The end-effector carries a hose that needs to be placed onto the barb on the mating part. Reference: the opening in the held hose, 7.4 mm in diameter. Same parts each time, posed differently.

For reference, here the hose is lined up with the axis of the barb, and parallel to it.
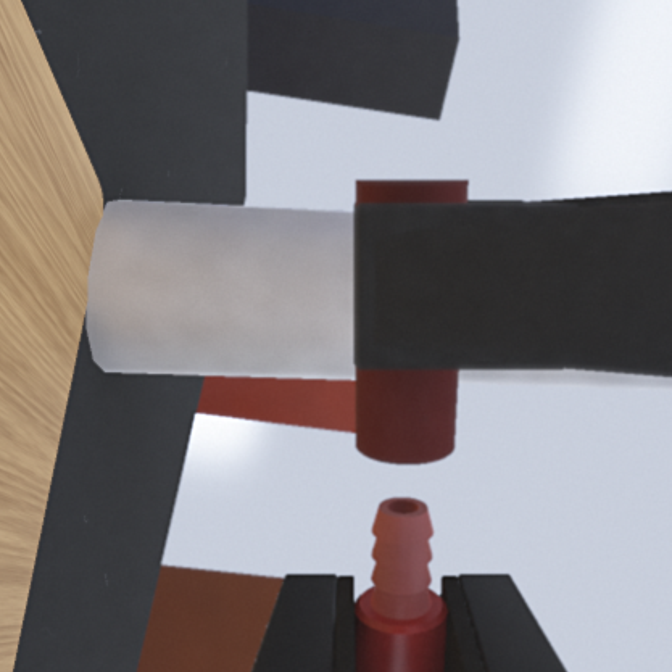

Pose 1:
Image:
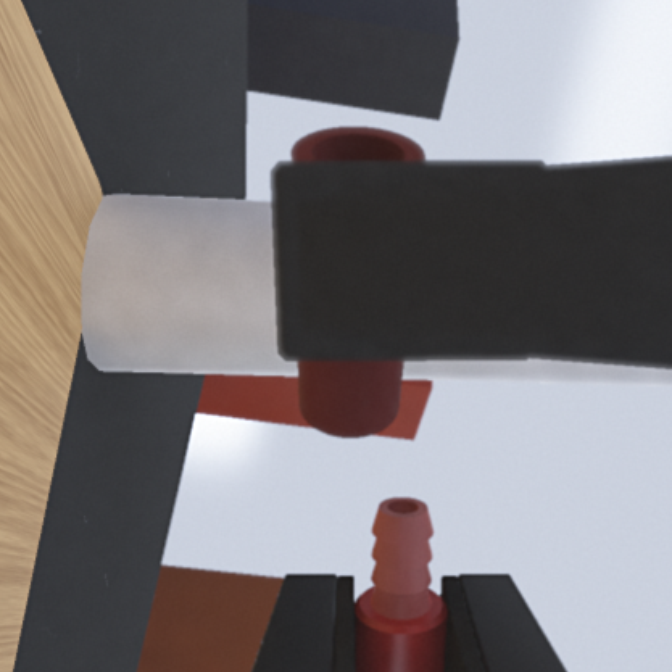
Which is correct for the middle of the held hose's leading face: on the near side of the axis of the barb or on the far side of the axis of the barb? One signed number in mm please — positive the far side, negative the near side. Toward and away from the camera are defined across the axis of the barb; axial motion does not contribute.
+0.5

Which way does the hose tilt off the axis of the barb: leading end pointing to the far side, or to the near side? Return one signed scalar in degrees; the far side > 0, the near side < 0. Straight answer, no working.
+25

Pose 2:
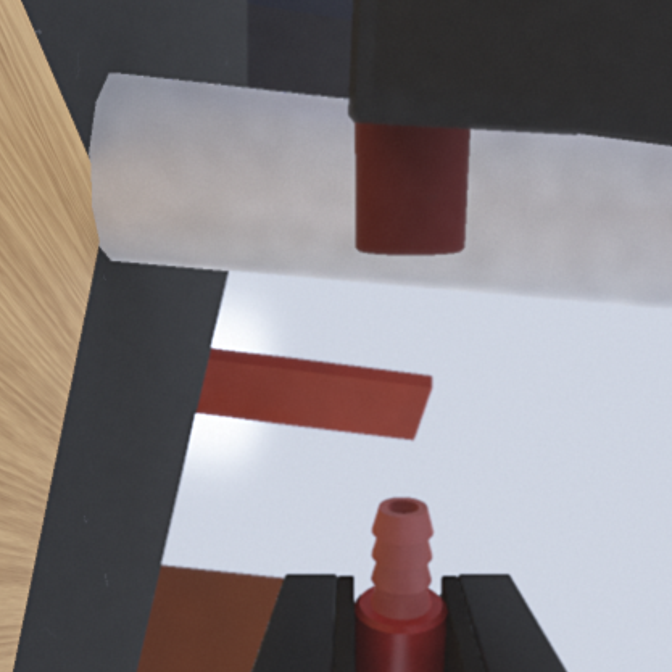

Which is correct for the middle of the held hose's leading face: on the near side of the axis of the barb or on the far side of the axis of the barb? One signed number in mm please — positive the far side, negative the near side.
+0.2

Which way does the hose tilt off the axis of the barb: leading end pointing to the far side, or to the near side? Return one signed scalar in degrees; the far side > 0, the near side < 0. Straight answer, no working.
0

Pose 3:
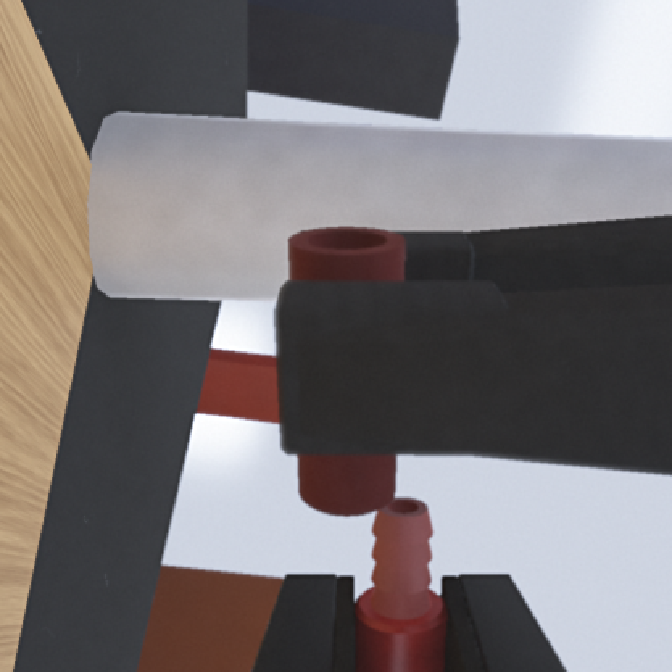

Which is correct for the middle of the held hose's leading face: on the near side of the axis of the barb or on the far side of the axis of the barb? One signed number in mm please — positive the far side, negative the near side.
-0.7

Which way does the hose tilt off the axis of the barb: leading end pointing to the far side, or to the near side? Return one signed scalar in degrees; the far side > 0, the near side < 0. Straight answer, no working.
+9

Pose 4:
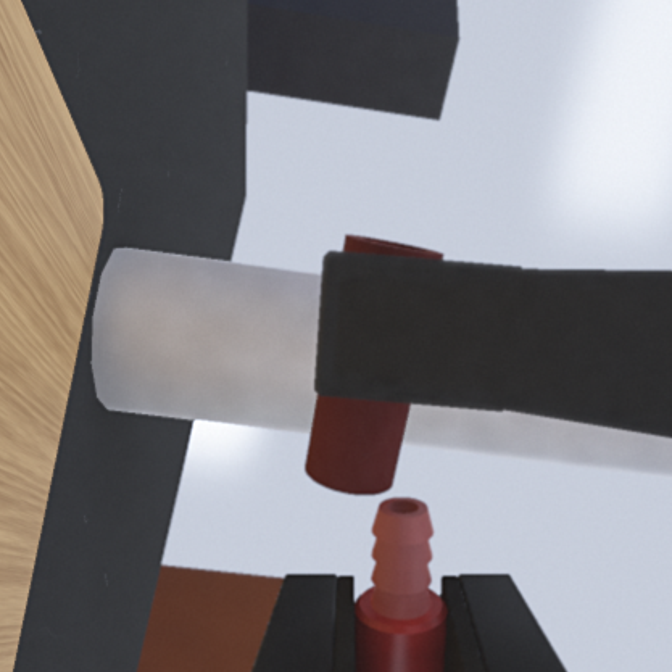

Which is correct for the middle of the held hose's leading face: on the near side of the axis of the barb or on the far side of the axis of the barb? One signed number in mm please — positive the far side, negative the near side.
+5.7

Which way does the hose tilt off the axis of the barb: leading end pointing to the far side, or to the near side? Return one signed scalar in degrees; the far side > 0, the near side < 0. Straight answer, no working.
-1

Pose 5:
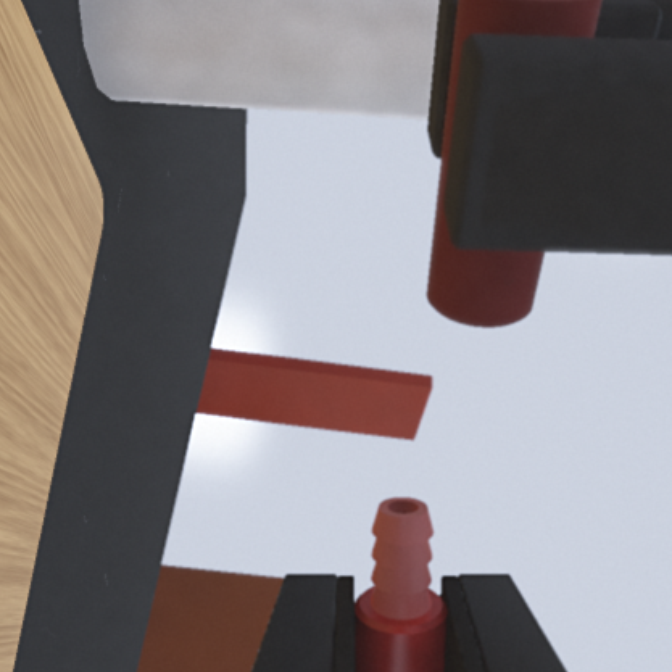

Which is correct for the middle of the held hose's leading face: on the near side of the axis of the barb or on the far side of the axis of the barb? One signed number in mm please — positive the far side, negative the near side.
+1.4

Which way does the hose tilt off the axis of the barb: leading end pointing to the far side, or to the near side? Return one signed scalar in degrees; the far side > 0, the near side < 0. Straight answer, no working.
+21

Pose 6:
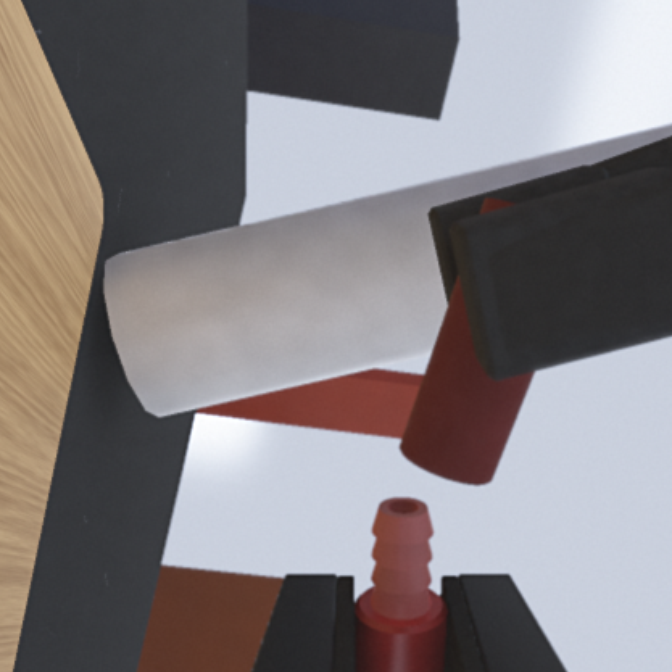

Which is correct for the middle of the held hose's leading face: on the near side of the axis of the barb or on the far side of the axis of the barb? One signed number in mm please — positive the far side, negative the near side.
+0.6

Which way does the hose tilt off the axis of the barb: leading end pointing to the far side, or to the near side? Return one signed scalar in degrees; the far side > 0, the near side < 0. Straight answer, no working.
-4

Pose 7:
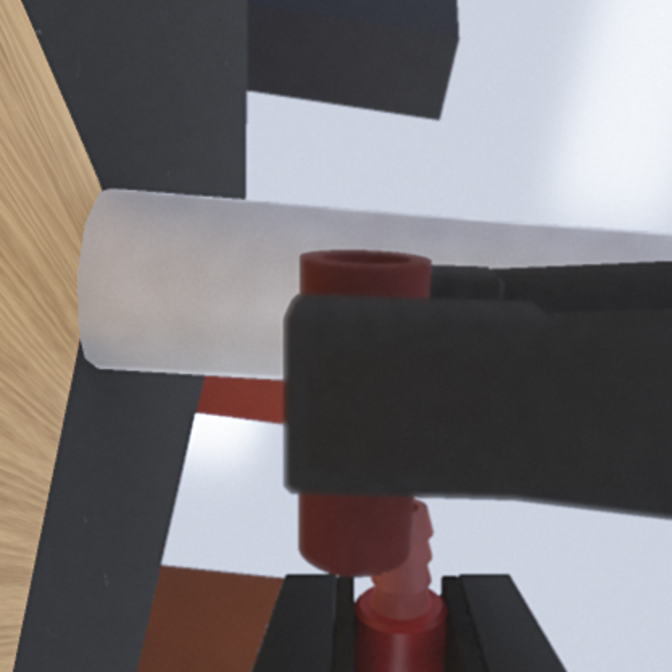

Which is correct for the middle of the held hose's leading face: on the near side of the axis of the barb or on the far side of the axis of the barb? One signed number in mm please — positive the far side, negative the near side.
-11.7

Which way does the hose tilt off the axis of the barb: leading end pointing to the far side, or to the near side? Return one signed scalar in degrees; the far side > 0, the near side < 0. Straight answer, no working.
+2
